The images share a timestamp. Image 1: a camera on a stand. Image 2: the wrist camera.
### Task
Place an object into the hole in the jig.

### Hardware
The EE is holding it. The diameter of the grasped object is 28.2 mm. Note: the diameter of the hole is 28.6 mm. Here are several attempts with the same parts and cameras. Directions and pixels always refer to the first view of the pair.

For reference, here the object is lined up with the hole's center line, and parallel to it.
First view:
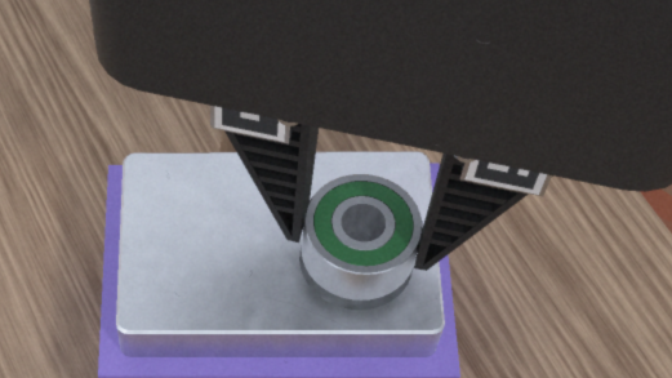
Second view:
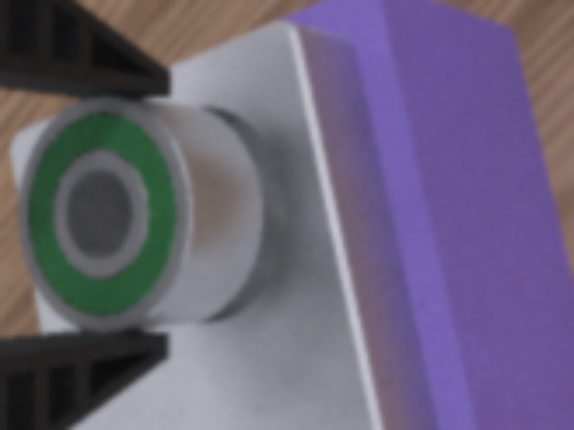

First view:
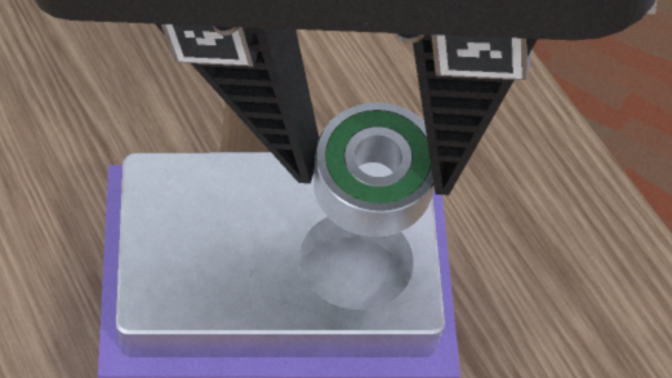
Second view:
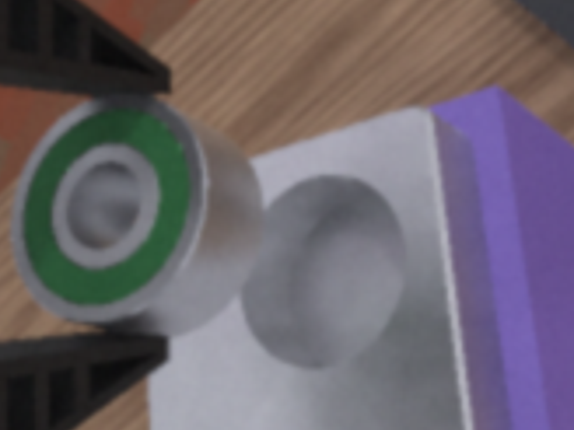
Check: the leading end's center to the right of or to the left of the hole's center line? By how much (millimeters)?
0 mm
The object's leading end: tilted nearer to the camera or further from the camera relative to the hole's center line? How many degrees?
6° further
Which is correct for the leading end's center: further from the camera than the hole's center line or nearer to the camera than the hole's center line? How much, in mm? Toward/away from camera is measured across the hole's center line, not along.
6 mm further
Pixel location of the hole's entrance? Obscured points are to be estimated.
(356,259)
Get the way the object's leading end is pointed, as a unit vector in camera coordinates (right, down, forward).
[0.06, 0.37, 0.93]

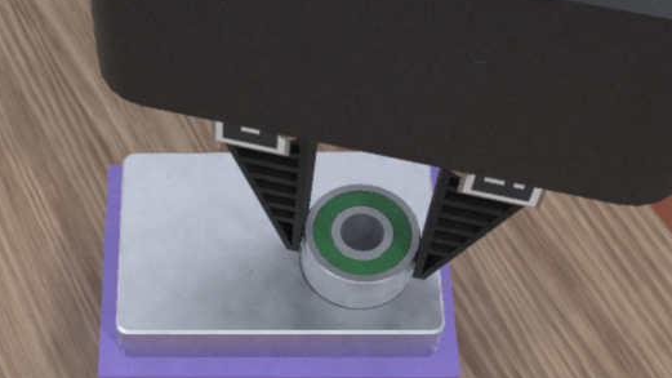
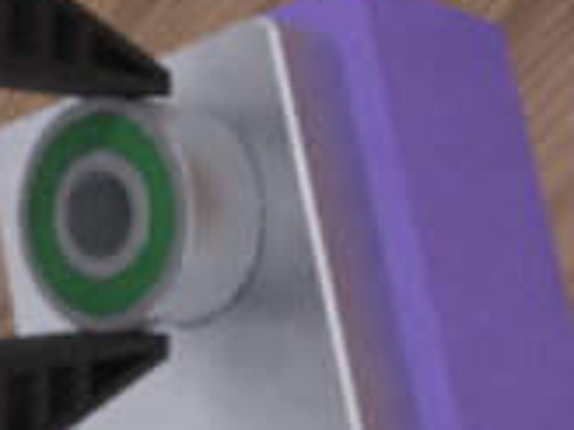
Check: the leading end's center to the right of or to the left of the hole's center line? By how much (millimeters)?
0 mm
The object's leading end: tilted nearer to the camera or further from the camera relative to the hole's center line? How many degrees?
0°
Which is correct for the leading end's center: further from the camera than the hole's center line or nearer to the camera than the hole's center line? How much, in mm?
0 mm
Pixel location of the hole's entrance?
(356,259)
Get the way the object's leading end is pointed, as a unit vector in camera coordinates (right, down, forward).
[0.03, 0.47, 0.88]

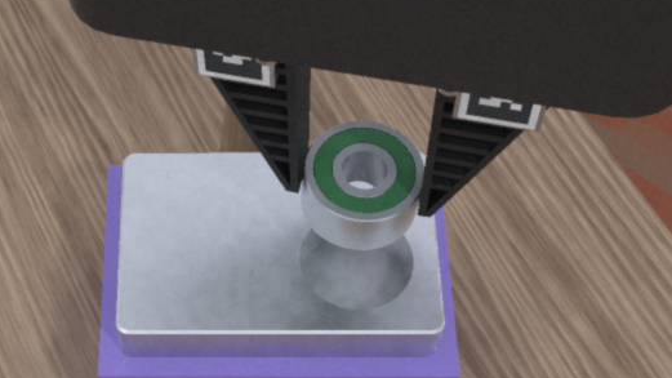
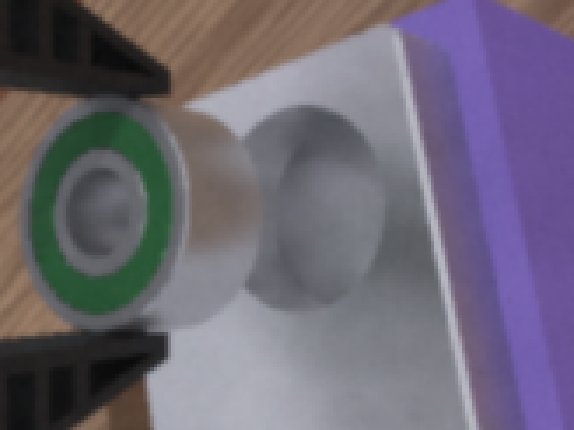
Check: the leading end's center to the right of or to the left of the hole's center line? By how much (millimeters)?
2 mm left
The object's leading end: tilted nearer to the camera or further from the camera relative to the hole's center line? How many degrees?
0°
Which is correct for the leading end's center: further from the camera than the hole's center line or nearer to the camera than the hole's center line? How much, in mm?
7 mm further
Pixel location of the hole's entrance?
(356,259)
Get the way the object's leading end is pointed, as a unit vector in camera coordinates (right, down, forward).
[0.03, 0.47, 0.88]
